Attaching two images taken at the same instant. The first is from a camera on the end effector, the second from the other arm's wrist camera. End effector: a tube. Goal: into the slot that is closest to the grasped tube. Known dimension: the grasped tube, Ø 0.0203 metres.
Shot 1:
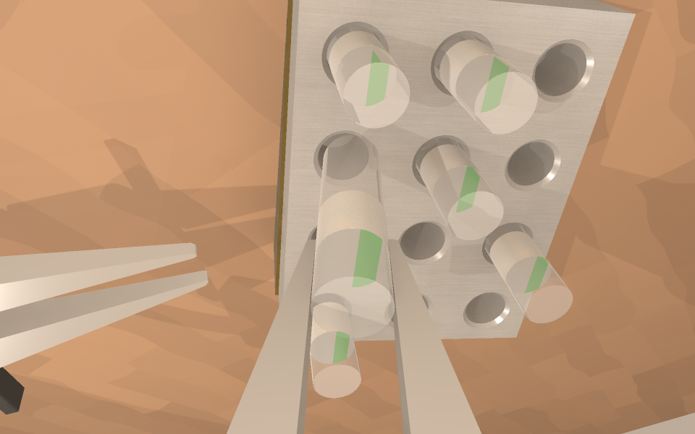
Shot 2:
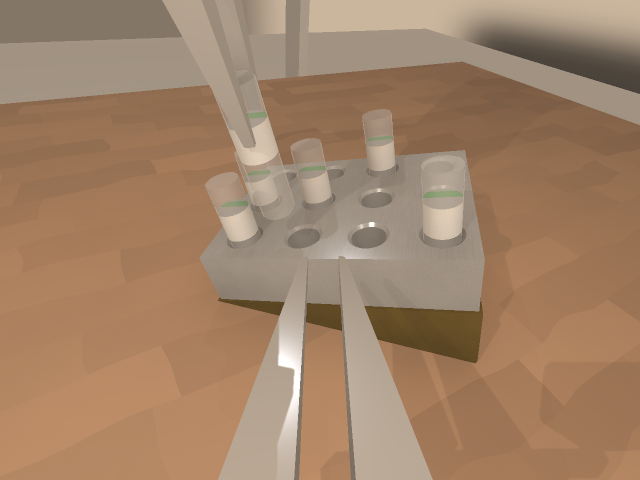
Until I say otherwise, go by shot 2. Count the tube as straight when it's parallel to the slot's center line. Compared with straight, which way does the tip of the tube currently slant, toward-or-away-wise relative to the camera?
Away from the camera
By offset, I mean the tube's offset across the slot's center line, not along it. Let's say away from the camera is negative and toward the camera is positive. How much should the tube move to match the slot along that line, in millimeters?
+3.5 mm
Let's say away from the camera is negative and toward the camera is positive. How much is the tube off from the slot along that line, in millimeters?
-3.5 mm
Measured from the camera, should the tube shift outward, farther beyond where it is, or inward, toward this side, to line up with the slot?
Inward
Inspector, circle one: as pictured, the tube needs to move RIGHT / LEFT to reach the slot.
Right
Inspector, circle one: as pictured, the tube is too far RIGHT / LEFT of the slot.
Left
